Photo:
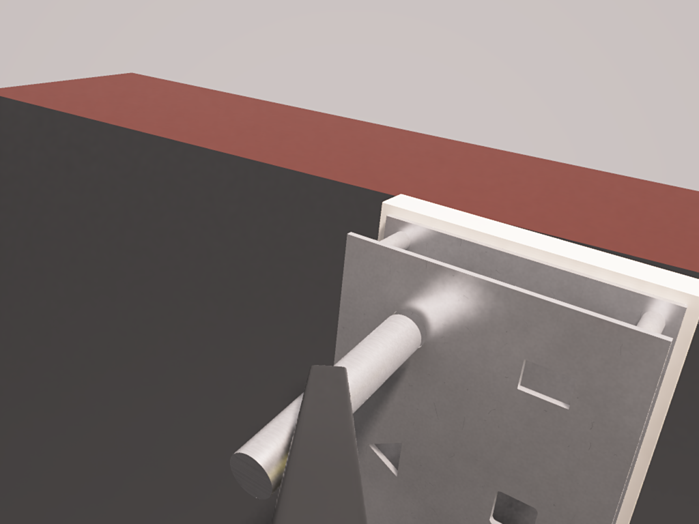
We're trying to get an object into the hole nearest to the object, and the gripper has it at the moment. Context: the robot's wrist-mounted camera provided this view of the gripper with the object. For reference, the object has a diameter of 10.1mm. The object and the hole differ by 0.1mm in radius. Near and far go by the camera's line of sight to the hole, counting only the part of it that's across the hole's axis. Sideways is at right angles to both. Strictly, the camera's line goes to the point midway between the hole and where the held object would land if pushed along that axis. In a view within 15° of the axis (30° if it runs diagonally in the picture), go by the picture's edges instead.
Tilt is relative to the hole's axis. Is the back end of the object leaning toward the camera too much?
No
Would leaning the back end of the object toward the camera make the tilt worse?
No
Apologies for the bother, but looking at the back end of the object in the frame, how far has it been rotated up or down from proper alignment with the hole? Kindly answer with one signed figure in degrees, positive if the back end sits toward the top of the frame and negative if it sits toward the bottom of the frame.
-4°
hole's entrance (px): [407, 329]
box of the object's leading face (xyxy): [384, 314, 421, 351]
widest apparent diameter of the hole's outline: 43 px
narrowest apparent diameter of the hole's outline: 34 px
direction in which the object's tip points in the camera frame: [0.56, -0.39, 0.73]
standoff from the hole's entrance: 2.3 mm
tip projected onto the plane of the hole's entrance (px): [407, 329]
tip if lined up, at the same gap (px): [402, 333]
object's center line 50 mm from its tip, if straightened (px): [268, 436]
